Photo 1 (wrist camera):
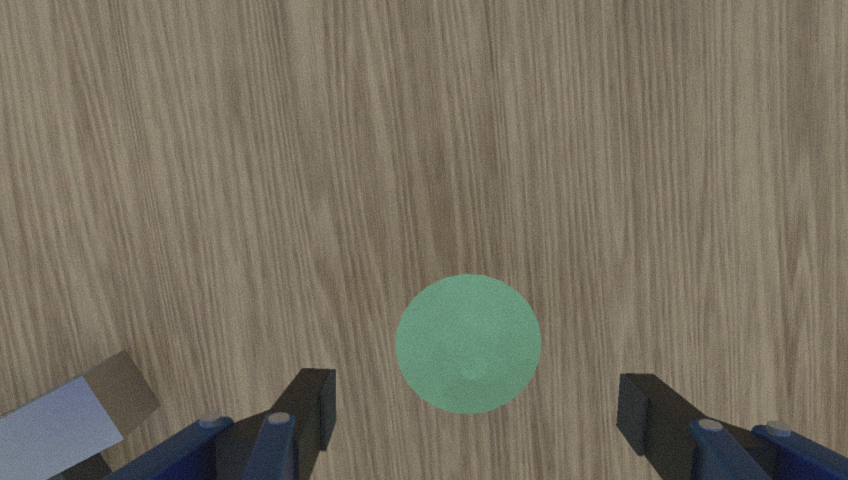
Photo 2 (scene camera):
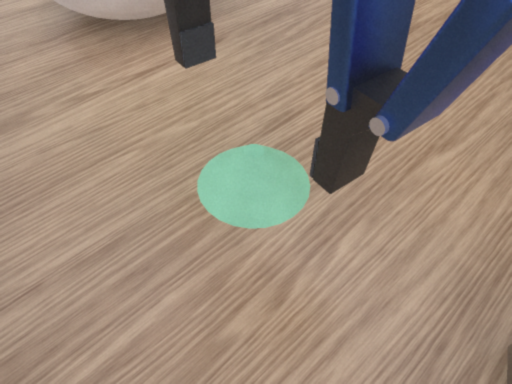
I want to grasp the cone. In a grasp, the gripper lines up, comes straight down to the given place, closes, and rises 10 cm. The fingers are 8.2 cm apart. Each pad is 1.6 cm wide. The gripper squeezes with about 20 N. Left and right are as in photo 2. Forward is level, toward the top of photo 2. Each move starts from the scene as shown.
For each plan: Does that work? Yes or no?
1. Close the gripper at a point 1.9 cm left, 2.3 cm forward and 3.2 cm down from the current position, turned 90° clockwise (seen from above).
No
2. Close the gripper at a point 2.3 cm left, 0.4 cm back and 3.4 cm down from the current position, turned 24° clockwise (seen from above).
No
